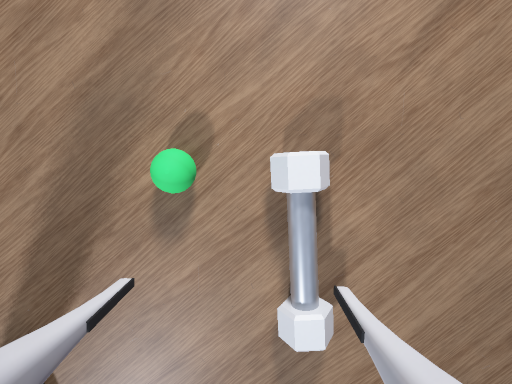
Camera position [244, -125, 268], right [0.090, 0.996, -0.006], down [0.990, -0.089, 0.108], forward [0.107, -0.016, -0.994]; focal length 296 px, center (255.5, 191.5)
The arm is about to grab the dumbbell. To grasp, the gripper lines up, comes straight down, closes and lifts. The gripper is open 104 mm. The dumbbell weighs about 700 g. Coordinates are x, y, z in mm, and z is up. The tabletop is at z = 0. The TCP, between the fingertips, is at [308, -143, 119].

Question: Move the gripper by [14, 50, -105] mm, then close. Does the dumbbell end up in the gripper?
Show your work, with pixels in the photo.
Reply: Open fingertips: [242, 243] and [360, 248]
Their height above the table: 15 mm
Way in: clear.
The fingers overlap it by 18 mm from their tips.
Width at the pads: 23 mm
Once gripped, the pads press on it about 5° from head-on.
Weight: about 700 g
Center of mass: [302, 248], 1 mm horizontally from the middle of where it's gripped
The pads can hold that.
Answer: Yes
